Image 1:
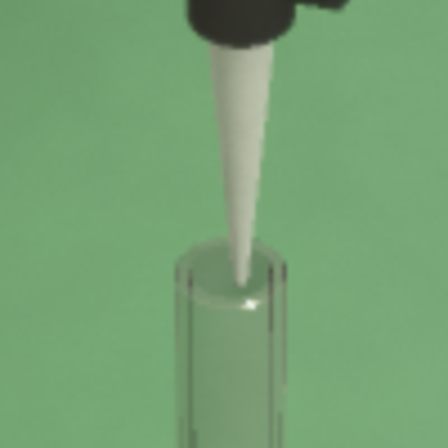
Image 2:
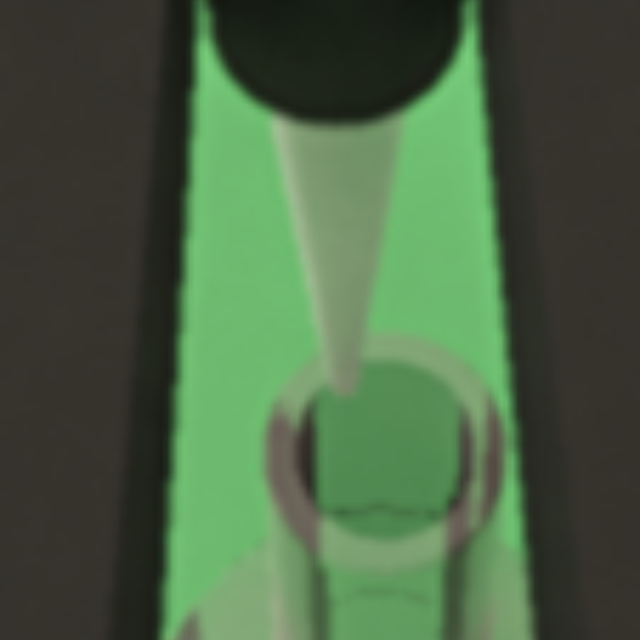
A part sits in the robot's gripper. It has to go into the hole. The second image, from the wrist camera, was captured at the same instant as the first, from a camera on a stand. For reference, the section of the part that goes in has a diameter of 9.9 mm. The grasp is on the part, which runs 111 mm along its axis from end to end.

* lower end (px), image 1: (240, 281)
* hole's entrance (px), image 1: (230, 270)
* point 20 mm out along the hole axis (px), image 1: (230, 165)
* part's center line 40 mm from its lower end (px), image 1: (240, 62)
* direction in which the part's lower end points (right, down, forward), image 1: [0.03, 0.73, 0.68]
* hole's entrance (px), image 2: (385, 447)
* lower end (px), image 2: (343, 383)
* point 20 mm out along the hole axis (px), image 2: (386, 313)
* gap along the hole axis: 0.17 cm
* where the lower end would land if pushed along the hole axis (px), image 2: (343, 394)
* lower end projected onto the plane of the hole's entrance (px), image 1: (240, 289)

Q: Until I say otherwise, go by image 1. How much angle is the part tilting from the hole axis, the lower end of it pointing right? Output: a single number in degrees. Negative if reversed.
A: 0

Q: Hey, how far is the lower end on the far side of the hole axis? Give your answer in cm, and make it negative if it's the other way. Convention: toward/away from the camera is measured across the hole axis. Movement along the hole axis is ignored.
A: -0.46

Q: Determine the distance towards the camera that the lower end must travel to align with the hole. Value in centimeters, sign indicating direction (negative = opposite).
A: -0.46

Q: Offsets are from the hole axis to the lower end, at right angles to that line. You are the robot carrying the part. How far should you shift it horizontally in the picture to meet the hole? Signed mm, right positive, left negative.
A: -1.5 mm

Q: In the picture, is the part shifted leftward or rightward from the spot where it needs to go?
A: It's shifted rightward.
